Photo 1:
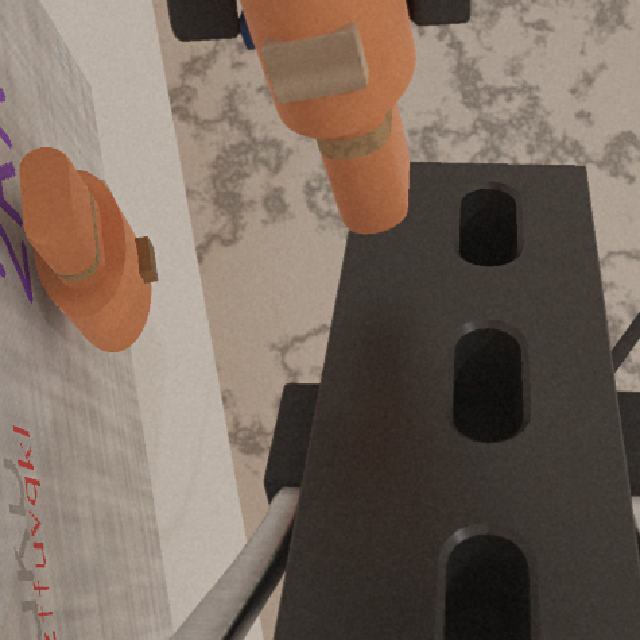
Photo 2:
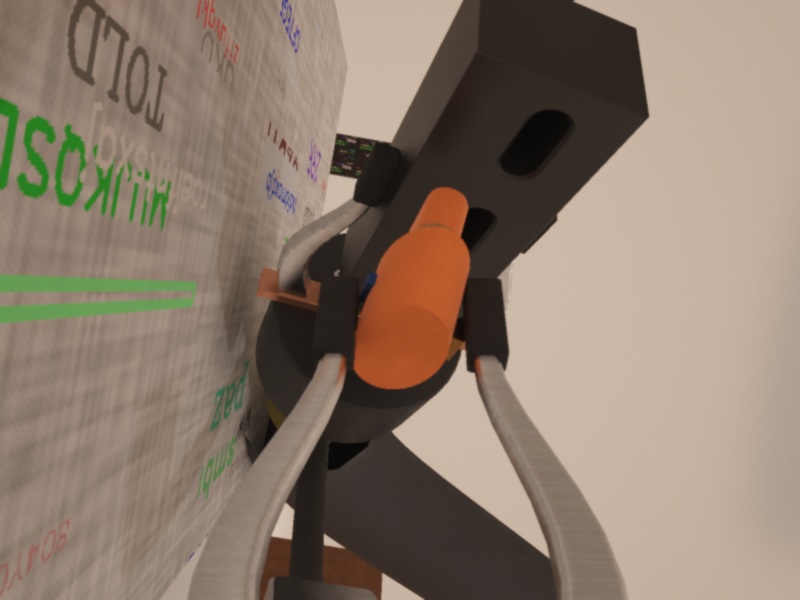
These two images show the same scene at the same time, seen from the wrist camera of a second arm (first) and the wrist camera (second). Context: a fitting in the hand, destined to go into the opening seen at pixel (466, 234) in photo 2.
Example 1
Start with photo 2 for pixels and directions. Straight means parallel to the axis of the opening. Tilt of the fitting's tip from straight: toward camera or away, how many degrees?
Away, 5°
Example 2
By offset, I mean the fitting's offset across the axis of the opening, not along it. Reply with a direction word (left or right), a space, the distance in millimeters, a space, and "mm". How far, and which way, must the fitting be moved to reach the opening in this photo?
right 7.8 mm
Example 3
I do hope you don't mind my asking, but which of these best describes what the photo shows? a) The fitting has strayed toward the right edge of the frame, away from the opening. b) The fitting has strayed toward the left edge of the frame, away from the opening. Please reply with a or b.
b
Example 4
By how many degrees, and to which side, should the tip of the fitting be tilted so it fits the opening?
9° to the left
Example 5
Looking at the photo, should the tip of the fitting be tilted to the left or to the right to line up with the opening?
To the left.
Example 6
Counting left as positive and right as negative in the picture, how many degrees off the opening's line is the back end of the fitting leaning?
9°
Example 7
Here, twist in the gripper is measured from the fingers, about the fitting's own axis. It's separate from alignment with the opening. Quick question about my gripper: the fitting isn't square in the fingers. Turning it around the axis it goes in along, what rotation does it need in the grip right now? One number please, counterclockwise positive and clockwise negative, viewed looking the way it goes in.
19°
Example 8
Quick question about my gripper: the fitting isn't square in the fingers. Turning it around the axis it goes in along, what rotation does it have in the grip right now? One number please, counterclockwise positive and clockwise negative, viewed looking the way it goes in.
-19°
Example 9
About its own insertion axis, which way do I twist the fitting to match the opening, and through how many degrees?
Clockwise, through 3 degrees.
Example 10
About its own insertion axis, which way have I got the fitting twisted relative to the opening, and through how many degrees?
Counterclockwise, through 3 degrees.
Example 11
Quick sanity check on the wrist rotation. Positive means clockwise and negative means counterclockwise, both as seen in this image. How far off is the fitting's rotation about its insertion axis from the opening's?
-3°
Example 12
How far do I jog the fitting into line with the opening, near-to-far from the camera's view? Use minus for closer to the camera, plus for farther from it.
+27.4 mm
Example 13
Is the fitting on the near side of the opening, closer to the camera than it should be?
Yes
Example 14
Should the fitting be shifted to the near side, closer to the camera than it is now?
No
